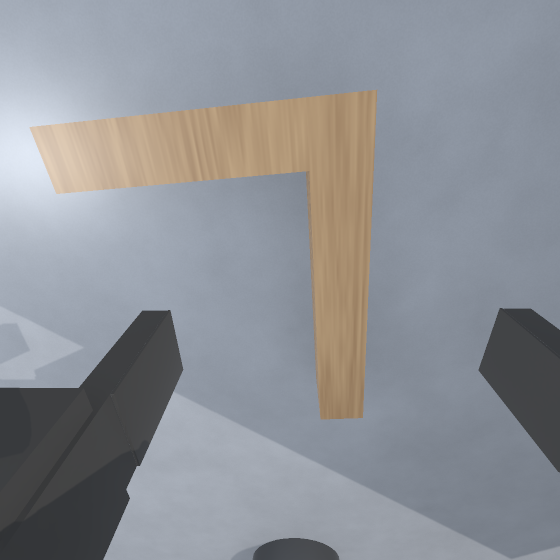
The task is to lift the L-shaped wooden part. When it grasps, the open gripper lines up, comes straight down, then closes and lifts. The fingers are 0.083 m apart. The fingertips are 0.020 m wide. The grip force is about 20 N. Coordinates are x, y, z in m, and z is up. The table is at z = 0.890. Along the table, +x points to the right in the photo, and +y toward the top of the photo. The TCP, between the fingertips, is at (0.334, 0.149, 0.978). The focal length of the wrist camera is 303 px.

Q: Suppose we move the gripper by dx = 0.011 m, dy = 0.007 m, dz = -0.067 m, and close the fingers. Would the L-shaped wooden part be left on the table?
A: No
